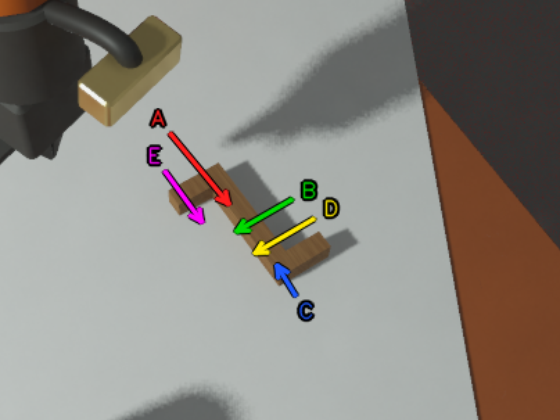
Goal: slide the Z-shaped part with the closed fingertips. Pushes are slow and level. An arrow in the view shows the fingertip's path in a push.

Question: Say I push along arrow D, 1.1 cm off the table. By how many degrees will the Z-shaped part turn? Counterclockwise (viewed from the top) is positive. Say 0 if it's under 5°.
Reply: -20
